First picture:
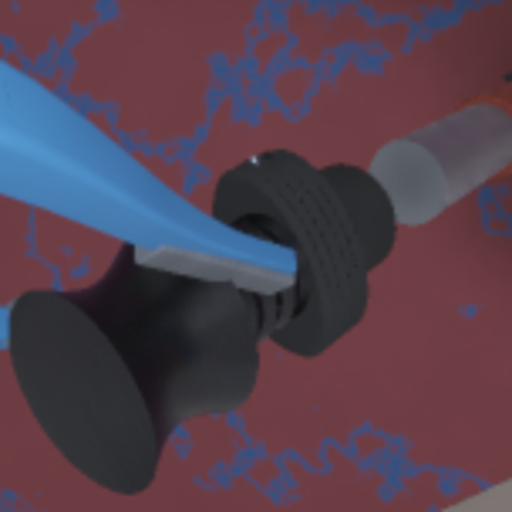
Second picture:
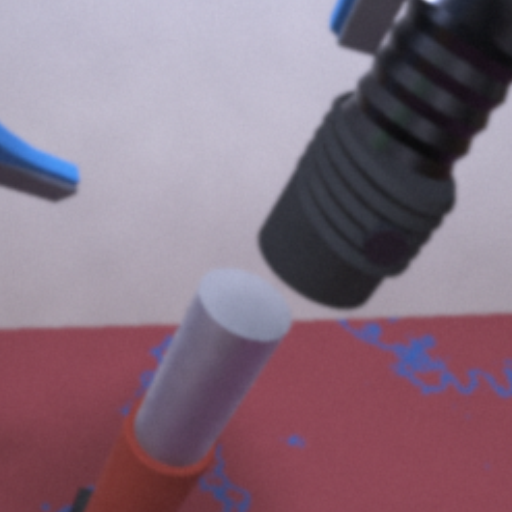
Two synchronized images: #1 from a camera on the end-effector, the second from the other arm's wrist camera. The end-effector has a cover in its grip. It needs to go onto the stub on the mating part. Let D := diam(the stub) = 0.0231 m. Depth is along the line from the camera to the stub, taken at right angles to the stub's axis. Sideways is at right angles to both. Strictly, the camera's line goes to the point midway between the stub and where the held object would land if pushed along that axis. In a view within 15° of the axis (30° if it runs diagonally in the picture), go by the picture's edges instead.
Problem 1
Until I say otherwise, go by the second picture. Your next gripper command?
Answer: Shift the cover 8.7 mm left and 4.3 mm toward the camera. Then guide it straight on.
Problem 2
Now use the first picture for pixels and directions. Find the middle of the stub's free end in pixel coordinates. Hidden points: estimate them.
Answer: (406, 183)
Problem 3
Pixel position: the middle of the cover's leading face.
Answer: (348, 217)
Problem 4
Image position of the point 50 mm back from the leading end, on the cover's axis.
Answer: (218, 298)
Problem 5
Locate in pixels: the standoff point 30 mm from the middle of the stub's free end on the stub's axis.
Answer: (346, 219)
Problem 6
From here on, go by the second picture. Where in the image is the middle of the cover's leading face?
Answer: (315, 262)
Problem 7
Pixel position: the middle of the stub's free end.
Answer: (246, 302)
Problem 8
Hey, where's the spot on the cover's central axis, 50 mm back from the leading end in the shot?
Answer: (442, 72)
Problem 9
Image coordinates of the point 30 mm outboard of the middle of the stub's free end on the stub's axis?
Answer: (304, 200)
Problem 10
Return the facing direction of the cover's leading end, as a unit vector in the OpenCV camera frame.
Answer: [-0.42, 0.67, 0.61]
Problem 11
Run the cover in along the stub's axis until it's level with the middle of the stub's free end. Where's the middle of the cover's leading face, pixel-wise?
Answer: (284, 312)
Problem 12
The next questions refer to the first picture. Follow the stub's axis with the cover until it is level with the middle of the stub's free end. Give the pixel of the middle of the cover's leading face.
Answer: (379, 198)
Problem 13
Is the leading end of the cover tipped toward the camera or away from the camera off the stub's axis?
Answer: toward
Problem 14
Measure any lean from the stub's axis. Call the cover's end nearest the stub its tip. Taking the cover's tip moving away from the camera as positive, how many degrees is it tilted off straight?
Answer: -1.7°
